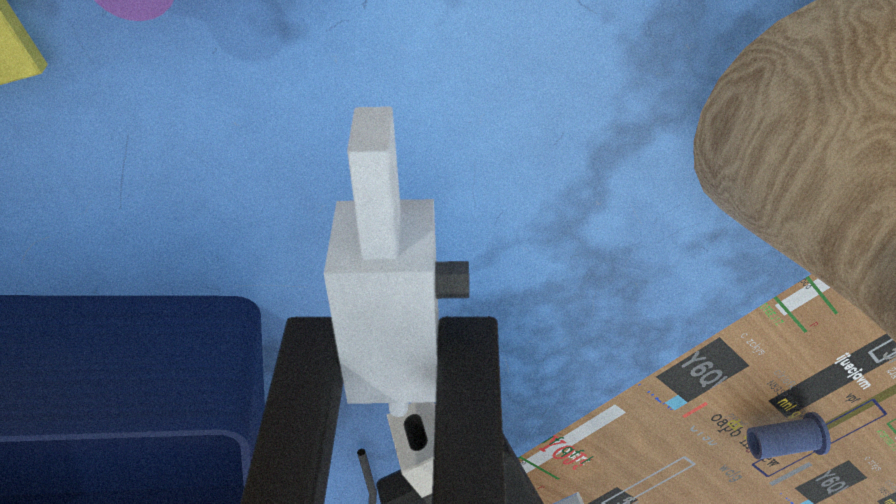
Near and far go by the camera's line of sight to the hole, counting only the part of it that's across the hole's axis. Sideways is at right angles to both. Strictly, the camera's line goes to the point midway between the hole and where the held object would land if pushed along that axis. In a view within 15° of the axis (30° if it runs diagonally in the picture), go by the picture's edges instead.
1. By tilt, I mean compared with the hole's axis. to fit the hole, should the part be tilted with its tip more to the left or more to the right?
right

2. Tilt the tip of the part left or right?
Right

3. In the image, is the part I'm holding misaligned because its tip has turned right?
No

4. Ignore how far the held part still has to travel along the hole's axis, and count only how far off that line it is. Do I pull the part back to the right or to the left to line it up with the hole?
left

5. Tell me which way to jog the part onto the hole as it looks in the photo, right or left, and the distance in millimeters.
Left, 1.5 millimeters

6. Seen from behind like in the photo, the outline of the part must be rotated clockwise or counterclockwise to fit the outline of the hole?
counterclockwise

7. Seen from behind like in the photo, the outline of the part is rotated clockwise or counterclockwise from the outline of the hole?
clockwise

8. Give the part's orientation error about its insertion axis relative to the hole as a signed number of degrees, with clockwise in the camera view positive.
15°
